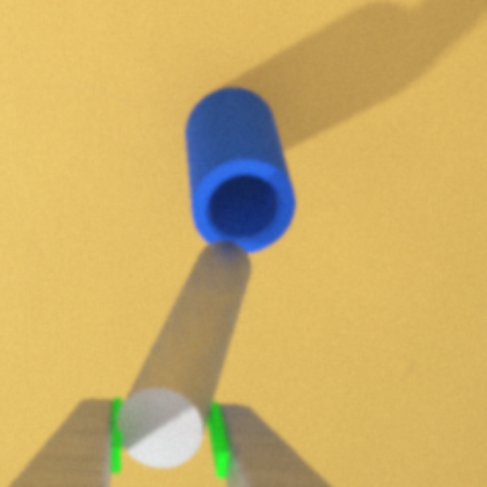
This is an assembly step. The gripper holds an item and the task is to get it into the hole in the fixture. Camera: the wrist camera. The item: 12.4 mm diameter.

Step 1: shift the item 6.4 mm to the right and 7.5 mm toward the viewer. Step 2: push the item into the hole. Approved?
No. Swing the item's back end 7° to the right and 16° away from the viewer, pivoting on its tip. Then make that move, and slide it straight in.

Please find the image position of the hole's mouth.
(243, 208)

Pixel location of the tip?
(223, 267)

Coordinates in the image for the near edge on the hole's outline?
(239, 177)

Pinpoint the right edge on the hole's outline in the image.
(278, 202)

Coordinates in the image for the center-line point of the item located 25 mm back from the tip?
(210, 300)

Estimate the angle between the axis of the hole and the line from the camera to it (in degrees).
27

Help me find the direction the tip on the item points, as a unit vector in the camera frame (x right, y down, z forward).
[0.19, -0.41, 0.89]

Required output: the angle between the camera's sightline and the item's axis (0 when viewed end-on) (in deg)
16

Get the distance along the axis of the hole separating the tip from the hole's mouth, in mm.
11.6

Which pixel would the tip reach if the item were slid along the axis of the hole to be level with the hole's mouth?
(220, 242)

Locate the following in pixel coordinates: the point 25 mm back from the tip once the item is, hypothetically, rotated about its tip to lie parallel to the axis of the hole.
(231, 329)

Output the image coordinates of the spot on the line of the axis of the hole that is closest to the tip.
(248, 232)

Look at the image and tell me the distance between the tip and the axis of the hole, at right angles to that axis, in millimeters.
9.9
